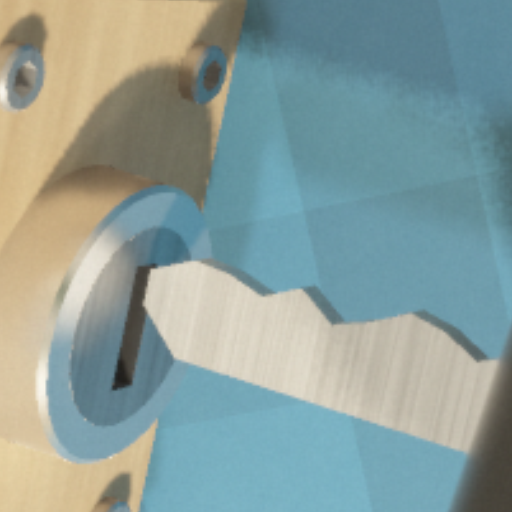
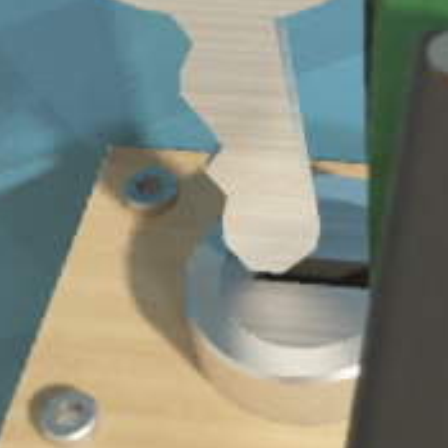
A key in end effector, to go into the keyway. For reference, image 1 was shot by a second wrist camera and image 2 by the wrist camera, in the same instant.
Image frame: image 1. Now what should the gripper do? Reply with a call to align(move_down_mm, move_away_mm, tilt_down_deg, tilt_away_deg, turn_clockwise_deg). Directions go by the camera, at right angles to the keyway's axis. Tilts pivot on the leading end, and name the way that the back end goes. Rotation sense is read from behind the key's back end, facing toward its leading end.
align(3.1, 1.1, 0, 0, 0)
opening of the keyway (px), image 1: (133, 326)
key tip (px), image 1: (155, 285)
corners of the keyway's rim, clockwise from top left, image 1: (136, 266), (157, 263), (131, 385), (110, 391)
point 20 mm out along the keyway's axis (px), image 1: (398, 412)
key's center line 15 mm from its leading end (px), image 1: (354, 349)
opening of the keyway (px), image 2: (313, 271)
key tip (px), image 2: (269, 261)
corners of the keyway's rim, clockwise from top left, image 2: (260, 253), (374, 262), (367, 289), (252, 280)
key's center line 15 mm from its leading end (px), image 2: (241, 124)
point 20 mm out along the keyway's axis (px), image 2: (280, 86)
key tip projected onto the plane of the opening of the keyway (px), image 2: (270, 270)
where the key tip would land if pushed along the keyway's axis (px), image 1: (141, 281)
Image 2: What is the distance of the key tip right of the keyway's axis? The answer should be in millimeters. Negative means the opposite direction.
-3.2
